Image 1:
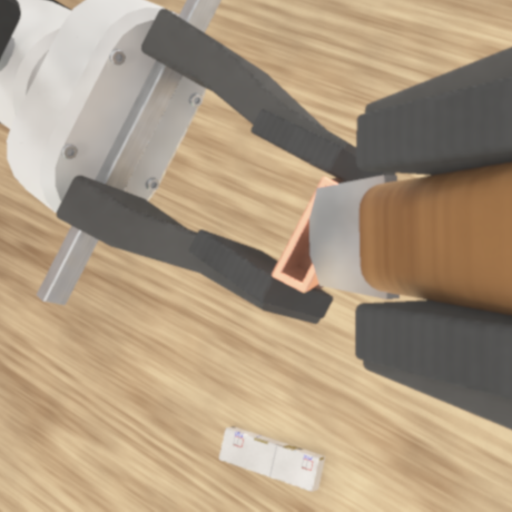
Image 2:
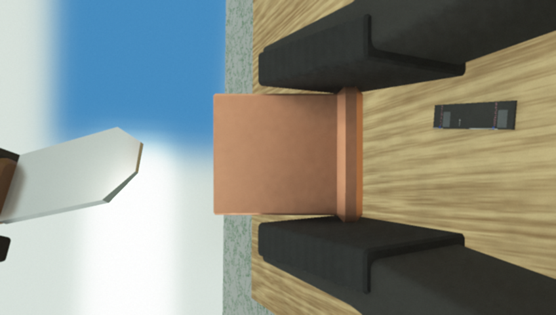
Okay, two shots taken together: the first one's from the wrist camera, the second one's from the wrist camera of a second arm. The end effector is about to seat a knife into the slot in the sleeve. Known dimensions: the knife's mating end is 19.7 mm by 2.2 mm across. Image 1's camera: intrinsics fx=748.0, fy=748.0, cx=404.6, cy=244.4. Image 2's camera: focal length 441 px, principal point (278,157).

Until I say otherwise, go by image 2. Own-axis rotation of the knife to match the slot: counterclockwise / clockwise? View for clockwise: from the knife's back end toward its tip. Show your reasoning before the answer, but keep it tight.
Across its tip, its midline runs from (136,172) to (142,142)
Matched to the slot, that would run from (142,173) to (136,140)
So it's rolled about 29° counterclockwise
=> Clockwise
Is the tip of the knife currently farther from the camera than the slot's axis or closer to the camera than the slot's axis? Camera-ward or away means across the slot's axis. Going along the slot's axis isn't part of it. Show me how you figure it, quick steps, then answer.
Tip at (139,157), slot at (216,154)
Gap along the axis ≈ 18.4 mm
Pushed straight in, it lands at (217,157)
Its miss has a component of 1.2 px farther from the camera
Scale that way ≈ 0.68 px/mm
Offset = 1.2 / 0.68 = 1.8 mm
=> Farther
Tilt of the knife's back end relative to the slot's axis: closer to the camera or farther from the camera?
Farther
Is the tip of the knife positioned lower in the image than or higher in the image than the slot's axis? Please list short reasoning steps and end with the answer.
Tip at (139,157), slot at (216,154)
Gap along the axis ≈ 18.4 mm
Pushed straight in, it lands at (217,157)
Its miss has a component of 3.1 px down in the image
Scale that way ≈ 4.32 px/mm
Offset = 3.1 / 4.32 = 0.7 mm
=> Lower
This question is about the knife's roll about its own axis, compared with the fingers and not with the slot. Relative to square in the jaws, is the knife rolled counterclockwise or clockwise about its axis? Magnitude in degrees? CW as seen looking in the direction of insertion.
Counterclockwise, 2°
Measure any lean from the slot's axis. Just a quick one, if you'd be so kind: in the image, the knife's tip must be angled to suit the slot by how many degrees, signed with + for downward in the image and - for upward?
+11°
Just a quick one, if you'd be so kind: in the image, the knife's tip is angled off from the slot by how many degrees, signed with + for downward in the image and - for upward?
-11°
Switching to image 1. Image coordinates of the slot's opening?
(313,234)
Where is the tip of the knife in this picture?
(312,236)
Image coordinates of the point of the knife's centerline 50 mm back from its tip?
(408,237)
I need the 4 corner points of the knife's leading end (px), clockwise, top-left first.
(309,218), (314,218), (315,254), (310,255)
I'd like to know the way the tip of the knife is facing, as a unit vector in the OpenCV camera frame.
[-0.41, -0.01, 0.91]
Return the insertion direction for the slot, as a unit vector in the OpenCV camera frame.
[0.00, -0.03, 1.00]
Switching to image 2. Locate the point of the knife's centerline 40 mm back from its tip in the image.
(22,186)
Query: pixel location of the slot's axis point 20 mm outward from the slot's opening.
(130,154)
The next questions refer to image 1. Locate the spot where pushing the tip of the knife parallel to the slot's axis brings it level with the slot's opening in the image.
(322,235)
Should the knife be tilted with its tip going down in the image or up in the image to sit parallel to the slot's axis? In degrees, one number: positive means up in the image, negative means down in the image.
1
